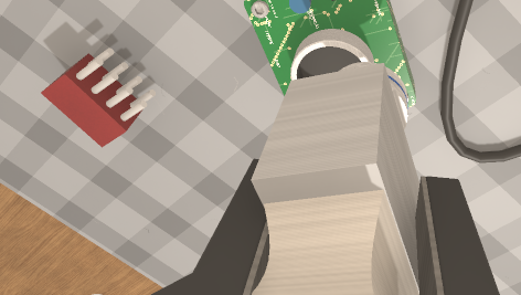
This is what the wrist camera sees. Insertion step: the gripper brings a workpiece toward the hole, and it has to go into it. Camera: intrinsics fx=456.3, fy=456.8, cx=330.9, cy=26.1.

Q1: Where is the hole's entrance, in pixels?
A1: (331, 77)
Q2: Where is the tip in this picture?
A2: (367, 94)
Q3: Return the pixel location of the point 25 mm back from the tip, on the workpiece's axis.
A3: (360, 148)
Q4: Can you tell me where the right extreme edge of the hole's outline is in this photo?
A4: (367, 82)
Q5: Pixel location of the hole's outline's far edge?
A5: (328, 106)
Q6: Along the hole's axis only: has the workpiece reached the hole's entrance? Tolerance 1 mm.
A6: no
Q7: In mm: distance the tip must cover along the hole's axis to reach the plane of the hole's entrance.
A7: 16.8 mm
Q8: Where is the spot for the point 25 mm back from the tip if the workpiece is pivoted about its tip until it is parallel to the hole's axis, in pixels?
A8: (364, 148)
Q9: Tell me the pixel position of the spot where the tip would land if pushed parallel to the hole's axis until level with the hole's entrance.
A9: (368, 66)
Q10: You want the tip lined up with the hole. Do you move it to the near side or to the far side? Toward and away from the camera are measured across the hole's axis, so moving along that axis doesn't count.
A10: far side
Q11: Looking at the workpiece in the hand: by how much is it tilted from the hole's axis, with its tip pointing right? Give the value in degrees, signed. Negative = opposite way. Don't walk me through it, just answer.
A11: 2
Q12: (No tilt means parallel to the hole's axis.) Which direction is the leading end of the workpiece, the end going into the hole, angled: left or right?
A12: right
